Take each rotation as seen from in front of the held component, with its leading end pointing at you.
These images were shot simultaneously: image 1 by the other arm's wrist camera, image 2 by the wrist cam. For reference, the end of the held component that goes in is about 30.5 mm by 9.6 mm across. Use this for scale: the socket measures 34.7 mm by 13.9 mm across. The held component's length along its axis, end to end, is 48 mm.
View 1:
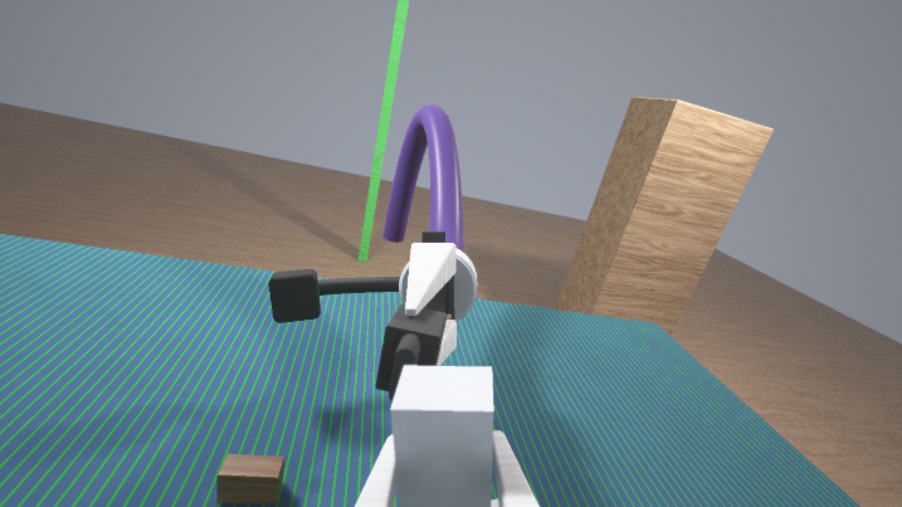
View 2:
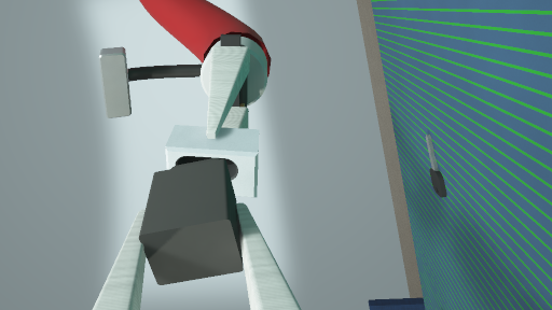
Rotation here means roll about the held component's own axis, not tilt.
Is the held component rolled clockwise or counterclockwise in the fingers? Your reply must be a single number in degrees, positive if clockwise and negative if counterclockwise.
12
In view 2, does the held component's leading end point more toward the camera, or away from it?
away
